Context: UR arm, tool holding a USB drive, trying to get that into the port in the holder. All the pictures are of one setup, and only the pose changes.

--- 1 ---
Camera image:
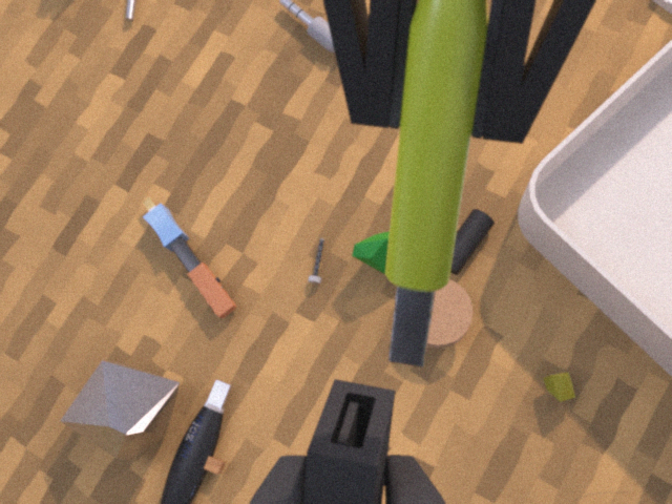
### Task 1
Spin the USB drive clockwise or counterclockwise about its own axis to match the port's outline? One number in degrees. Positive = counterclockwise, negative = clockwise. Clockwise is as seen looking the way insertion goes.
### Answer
0
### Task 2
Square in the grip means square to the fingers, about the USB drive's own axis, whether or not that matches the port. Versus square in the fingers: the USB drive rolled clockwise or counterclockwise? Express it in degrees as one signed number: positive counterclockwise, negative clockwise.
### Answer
0
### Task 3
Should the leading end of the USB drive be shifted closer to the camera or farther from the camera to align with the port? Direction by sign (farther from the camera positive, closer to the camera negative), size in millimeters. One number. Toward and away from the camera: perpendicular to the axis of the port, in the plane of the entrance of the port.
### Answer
6
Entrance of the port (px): (354, 418)
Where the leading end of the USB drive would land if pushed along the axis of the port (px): (396, 450)

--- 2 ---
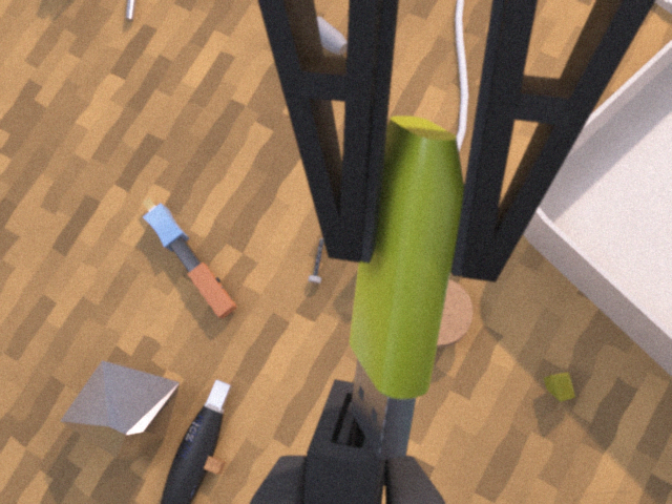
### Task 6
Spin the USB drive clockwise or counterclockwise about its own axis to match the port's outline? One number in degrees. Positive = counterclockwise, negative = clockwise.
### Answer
-32
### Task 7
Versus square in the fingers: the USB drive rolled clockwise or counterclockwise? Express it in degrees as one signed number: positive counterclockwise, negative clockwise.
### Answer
30
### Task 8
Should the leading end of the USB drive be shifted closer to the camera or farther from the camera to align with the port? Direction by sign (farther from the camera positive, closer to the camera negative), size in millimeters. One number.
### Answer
3
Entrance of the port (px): (354, 418)
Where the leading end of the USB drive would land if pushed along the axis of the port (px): (376, 436)

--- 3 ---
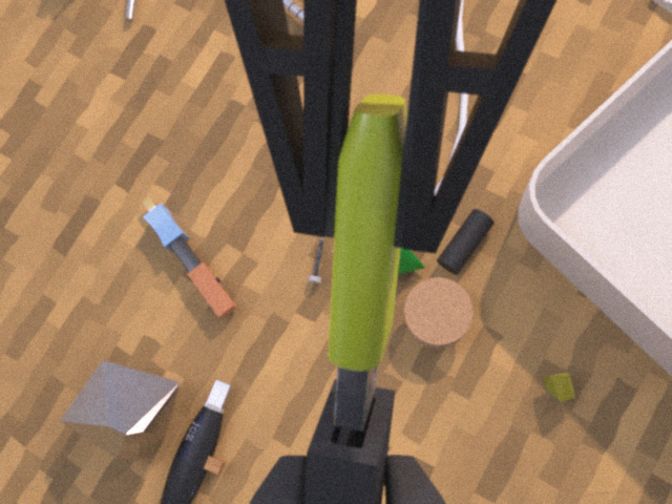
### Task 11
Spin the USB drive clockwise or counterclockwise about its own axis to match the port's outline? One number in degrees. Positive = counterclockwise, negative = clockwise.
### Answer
0
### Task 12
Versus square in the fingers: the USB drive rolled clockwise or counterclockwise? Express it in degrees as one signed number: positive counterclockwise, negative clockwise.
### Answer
0
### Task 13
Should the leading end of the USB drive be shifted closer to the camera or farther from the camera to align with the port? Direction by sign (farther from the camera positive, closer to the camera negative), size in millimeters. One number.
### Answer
0
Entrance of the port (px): (354, 418)
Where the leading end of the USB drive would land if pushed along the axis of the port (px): (354, 418)

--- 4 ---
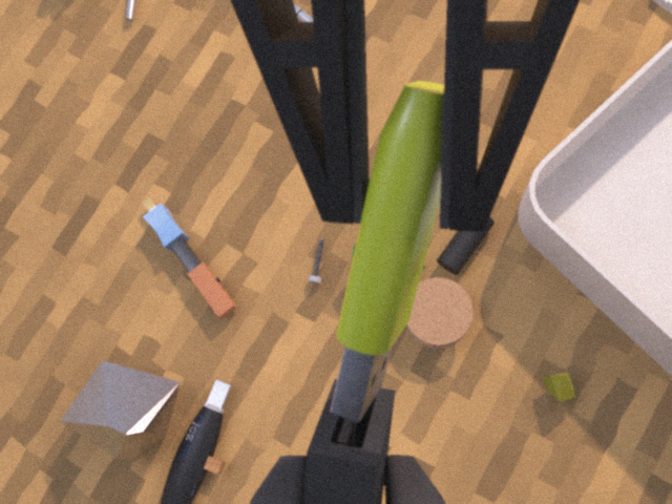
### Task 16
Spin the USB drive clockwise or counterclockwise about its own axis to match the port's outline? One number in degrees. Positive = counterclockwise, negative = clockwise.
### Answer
9
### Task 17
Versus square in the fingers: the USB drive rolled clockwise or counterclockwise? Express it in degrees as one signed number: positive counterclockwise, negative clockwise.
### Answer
-8
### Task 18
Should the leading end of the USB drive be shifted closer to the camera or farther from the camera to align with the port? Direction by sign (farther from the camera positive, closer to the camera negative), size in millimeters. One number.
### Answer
2
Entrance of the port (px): (354, 418)
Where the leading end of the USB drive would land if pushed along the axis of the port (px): (354, 426)

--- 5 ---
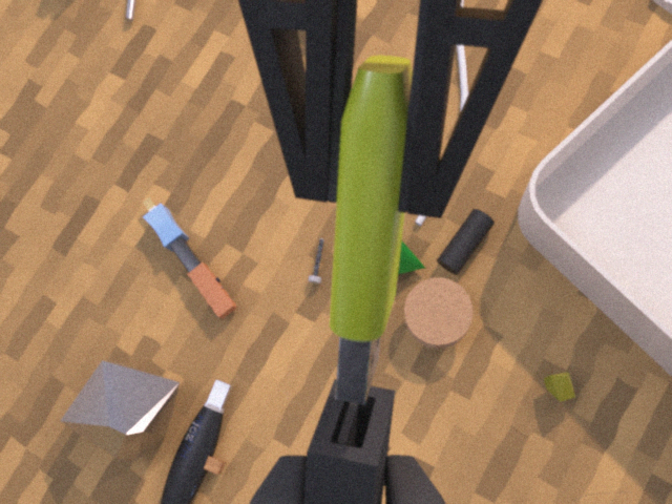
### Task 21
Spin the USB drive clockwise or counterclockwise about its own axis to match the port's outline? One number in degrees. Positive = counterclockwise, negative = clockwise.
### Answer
0
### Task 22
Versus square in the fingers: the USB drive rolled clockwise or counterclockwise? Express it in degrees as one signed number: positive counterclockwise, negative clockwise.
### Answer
0
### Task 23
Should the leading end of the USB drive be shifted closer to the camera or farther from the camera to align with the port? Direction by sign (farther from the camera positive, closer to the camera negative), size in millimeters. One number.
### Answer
0
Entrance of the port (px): (354, 418)
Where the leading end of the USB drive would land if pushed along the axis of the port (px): (354, 418)

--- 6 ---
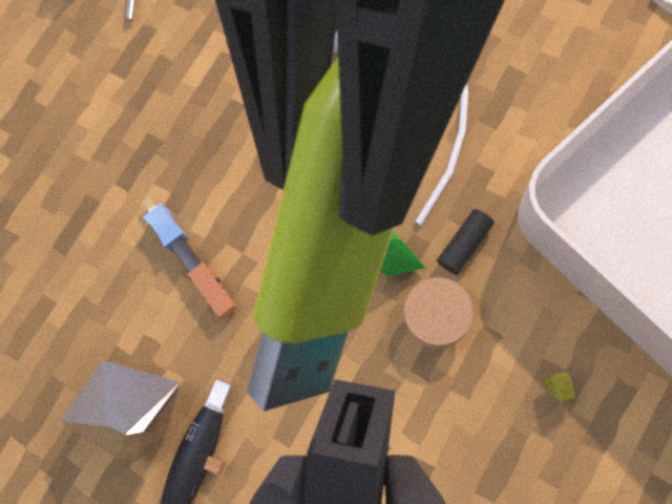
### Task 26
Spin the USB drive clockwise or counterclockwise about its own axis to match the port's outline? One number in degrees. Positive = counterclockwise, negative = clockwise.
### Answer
38
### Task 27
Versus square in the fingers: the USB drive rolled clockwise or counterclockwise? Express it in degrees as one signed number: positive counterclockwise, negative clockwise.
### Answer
-3
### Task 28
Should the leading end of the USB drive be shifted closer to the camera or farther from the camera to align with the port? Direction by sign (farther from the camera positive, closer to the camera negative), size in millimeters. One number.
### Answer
7
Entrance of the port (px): (354, 418)
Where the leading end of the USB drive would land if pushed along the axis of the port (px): (287, 444)

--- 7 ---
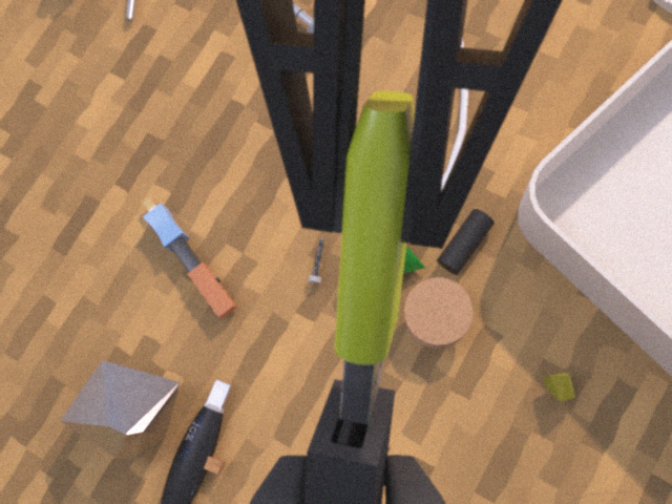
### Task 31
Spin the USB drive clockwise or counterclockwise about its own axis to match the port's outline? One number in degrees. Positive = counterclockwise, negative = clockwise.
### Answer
0
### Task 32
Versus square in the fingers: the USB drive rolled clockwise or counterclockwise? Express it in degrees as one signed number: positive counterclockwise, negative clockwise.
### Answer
0
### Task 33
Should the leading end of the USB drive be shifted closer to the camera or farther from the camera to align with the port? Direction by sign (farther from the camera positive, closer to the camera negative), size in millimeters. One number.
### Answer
-2
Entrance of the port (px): (354, 418)
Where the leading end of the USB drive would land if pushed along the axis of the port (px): (359, 413)

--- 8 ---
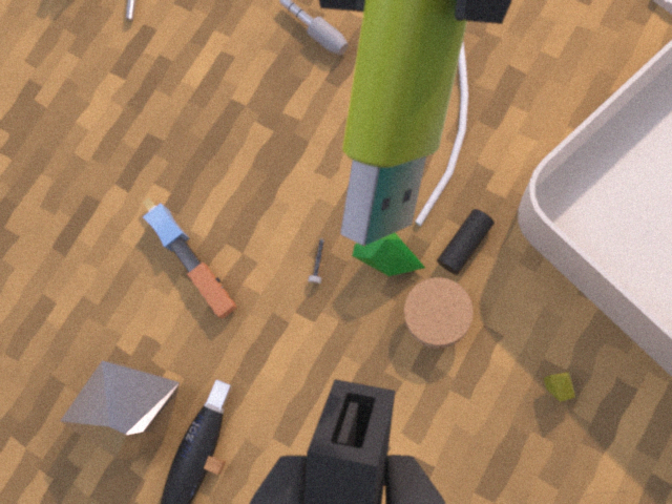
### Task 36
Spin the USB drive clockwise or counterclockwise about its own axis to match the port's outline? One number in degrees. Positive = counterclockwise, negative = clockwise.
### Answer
27
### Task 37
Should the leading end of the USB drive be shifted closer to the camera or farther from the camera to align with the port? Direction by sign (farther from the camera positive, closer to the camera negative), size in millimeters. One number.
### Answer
-6
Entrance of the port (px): (354, 418)
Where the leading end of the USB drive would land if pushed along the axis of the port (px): (361, 396)
